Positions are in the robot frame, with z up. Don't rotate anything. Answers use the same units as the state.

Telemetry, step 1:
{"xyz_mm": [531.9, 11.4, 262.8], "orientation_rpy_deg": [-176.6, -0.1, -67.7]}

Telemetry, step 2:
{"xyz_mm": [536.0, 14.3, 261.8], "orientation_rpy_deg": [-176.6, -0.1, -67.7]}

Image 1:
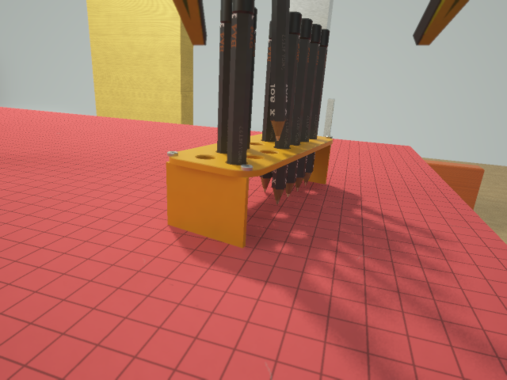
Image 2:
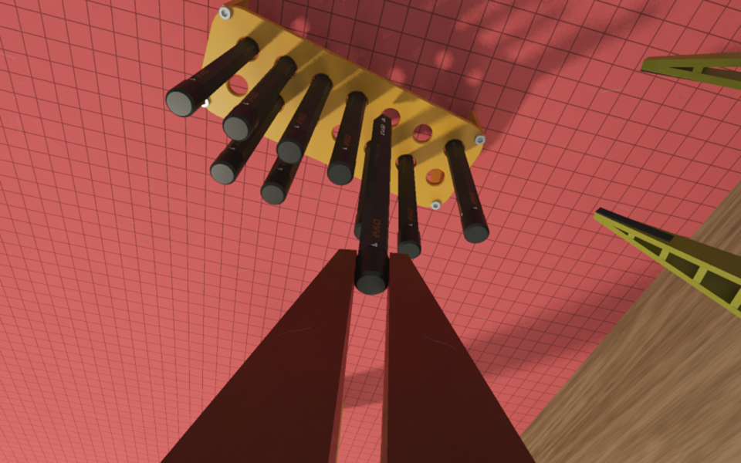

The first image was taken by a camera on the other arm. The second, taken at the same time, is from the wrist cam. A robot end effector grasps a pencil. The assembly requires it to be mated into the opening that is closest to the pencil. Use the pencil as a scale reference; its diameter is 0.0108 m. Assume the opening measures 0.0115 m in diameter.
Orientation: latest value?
[-176.6, -0.1, -67.7]
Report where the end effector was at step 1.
[531.9, 11.4, 262.8]
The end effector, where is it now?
[536.0, 14.3, 261.8]
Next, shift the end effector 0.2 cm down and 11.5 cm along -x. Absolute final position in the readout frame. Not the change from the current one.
[421.0, 14.3, 259.8]
